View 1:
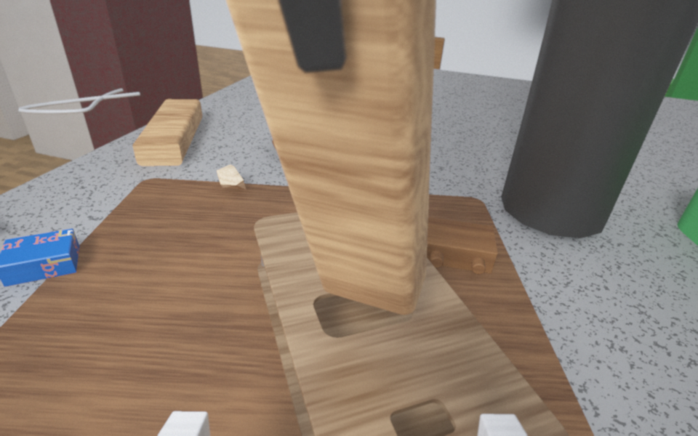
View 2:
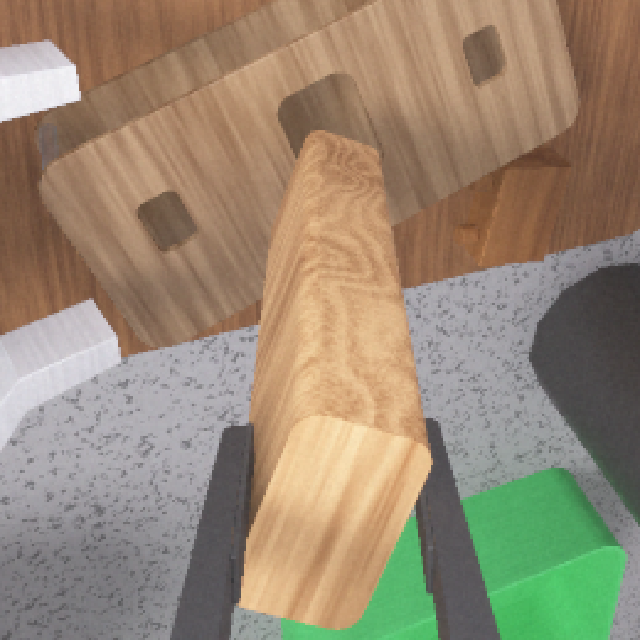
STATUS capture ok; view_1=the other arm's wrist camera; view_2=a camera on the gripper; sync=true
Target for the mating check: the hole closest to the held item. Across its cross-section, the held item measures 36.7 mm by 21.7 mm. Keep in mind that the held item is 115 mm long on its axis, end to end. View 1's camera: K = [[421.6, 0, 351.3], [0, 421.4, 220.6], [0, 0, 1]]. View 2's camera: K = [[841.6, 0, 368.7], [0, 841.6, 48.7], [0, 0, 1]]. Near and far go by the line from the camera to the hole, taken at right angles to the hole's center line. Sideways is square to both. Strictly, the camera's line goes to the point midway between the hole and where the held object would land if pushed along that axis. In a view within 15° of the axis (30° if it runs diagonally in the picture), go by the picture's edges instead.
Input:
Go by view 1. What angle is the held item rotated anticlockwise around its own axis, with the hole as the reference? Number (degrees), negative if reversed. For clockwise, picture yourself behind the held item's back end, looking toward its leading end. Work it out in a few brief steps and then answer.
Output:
Across its leading end, its midline runs from [329, 266] to [420, 291]
Matched to the hole, that would run from [328, 296] to [417, 261]
So it's rolled about 42° clockwise
Answer: -42
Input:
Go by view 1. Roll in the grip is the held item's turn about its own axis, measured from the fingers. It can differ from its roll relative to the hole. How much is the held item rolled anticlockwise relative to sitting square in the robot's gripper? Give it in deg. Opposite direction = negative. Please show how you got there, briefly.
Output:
Across its leading end, its midline runs from [329, 266] to [420, 291]
Square in the fingers, that would run from [326, 281] to [422, 276]
So it's rolled about 21° clockwise
Answer: -21
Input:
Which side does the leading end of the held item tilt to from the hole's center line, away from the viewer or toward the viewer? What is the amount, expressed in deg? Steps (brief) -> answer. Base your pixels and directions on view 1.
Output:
If it were straight, the held item would be seen about 50° from end-on
It's seen about 31° from end-on
Its back end leans 50 - 31 = 19° toward the viewer, so its leading end points away from the viewer
Answer: away, 19 degrees
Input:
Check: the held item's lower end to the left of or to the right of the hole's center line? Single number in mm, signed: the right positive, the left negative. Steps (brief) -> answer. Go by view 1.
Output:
Leading end at [373, 278], hole at [362, 307]
Gap along the axis ≈ 27.0 mm
Pushed straight in, it lands at [368, 328]
Its miss has a component of 7.4 px to the right
Scale that way ≈ 2.34 px/mm
Offset = 7.4 / 2.34 = 3.2 mm
Answer: 3.2
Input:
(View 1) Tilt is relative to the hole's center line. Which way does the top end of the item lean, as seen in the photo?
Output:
Left
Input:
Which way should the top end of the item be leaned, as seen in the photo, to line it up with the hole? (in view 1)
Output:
Right
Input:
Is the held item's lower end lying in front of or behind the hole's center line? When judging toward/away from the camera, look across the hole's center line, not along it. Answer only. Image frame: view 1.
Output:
in front
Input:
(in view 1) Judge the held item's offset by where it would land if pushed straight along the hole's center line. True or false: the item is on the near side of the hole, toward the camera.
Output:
True
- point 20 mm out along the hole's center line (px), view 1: [366, 272]
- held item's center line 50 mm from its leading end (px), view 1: [360, 189]
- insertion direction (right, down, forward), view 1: [-0.05, 0.84, 0.54]
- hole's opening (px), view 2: [332, 136]
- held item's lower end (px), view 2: [324, 196]
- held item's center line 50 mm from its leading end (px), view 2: [325, 292]
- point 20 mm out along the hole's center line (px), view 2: [355, 169]
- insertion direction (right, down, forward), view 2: [-0.37, -0.40, 0.84]
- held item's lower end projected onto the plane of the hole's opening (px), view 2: [296, 148]
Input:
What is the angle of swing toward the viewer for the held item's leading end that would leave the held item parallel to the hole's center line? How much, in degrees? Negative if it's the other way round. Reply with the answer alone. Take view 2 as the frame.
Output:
17
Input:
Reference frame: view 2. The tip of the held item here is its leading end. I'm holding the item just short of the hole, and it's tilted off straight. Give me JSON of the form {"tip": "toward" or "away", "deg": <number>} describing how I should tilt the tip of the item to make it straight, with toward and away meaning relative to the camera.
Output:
{"tip": "toward", "deg": 17}
